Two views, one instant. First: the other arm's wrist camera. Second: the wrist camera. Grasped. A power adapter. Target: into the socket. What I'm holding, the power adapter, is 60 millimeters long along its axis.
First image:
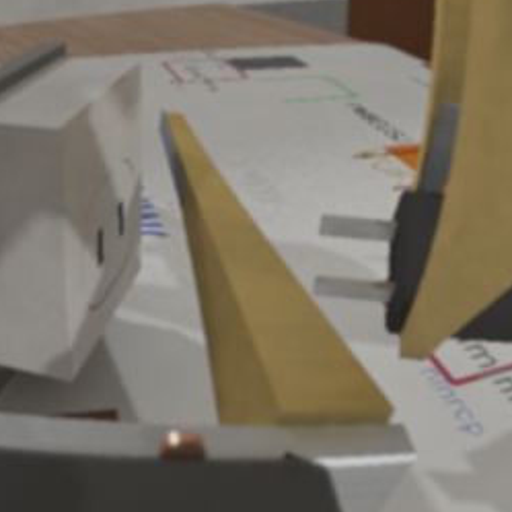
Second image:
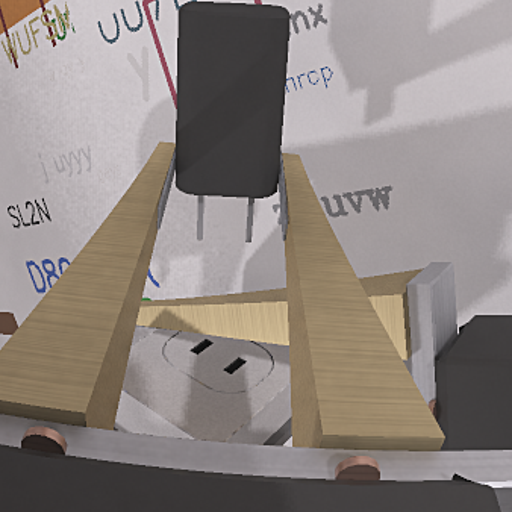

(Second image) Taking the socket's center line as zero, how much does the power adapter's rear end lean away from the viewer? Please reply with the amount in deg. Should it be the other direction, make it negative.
2
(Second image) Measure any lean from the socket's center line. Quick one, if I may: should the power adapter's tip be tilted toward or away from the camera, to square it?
Away
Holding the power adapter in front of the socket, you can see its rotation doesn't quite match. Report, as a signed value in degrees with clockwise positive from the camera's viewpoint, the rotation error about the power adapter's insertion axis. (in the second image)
-36 degrees
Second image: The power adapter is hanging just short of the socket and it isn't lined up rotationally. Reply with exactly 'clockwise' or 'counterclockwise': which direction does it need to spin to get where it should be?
clockwise
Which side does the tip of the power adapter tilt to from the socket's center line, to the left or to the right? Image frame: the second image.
Right
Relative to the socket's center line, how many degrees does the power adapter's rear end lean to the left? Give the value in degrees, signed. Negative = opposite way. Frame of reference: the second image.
2
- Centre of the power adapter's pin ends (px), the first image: (316, 254)
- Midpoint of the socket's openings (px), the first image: (111, 232)
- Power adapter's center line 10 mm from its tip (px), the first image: (367, 259)
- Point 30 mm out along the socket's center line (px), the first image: (258, 253)
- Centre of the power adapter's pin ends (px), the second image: (224, 236)
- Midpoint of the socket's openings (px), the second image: (218, 356)
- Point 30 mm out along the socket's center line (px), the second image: (226, 272)
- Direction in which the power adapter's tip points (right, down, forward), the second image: [-0.04, 0.91, 0.41]
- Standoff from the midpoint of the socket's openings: 41 mm
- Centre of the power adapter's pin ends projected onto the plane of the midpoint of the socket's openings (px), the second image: (213, 355)
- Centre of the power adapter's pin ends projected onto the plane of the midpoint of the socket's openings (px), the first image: (113, 226)
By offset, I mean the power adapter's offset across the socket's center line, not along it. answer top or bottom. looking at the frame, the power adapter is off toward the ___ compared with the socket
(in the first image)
top
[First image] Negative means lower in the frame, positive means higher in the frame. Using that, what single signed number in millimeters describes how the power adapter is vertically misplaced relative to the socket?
+1 mm
